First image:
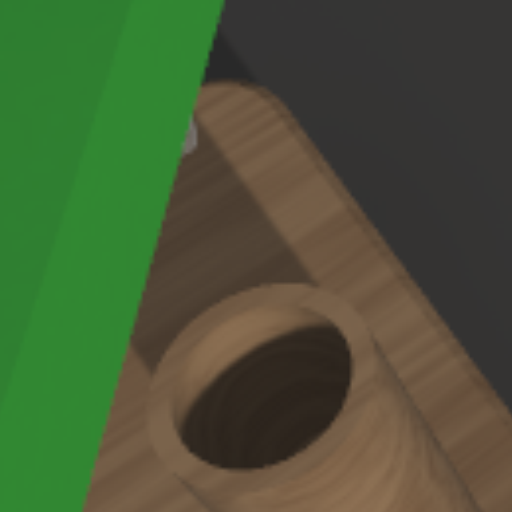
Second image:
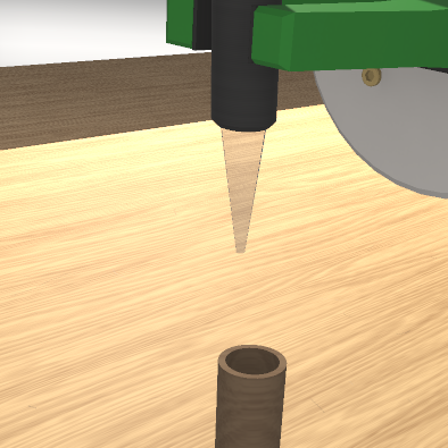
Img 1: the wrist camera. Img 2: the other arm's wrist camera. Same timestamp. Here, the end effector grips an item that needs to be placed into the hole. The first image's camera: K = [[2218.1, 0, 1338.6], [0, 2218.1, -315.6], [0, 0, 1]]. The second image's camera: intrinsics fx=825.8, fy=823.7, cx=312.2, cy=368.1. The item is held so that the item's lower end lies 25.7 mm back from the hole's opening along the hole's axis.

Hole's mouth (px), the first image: [262, 385]
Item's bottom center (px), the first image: [183, 142]
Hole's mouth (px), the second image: [252, 360]
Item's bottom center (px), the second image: [240, 251]
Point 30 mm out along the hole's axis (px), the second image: [260, 223]
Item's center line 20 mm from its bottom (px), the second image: [243, 145]
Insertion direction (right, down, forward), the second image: [-0.09, 0.86, 0.50]
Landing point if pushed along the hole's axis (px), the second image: [234, 370]
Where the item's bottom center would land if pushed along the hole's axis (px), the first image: [293, 306]
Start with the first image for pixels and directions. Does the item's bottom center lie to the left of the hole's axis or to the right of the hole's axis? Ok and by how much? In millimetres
0.5 mm right
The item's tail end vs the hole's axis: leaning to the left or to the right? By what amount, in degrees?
0 deg
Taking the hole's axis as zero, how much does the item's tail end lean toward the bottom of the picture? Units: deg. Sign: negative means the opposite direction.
-2
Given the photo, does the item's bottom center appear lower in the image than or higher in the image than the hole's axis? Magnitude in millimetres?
5.5 mm higher
